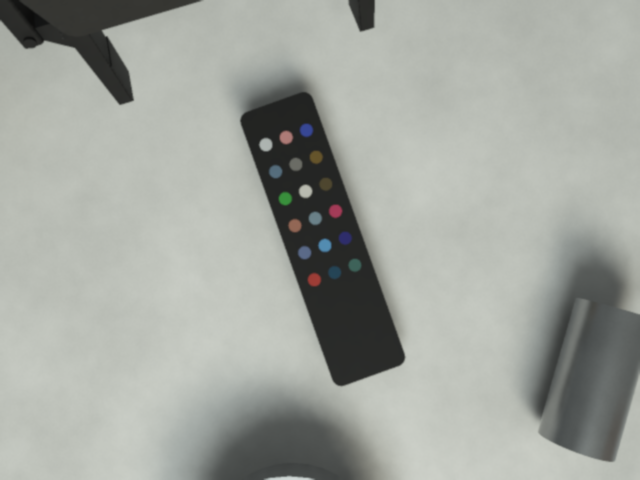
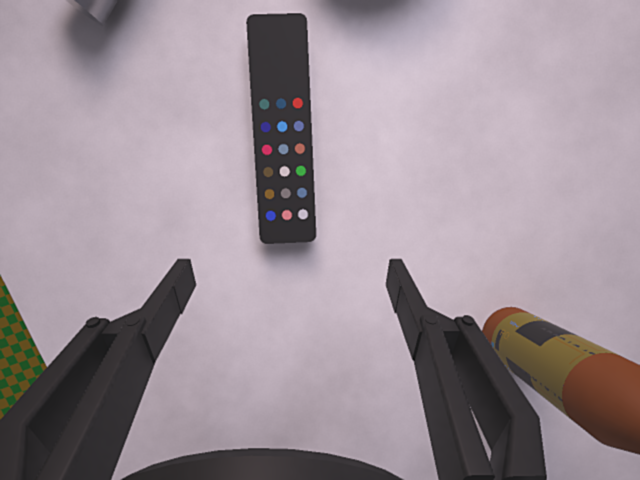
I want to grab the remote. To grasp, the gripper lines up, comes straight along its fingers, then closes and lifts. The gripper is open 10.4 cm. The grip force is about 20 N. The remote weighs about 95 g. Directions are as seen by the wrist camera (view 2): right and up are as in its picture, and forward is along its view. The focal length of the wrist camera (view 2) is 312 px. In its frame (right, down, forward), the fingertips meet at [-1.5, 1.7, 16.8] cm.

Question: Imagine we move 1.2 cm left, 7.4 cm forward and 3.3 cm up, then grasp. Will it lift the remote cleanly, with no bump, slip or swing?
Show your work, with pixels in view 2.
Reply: Open fingertips: [216, 220] and [351, 220]
Their height above the table: 0.8 cm
Way in: clear.
The fingers overlap it by 1.4 cm from their tips.
Width at the pads: 4.2 cm
Once gripped, the pads press on it head-on.
Weight: about 95 g
Center of mass: [283, 135]
The pads can hold that.
Answer: Yes
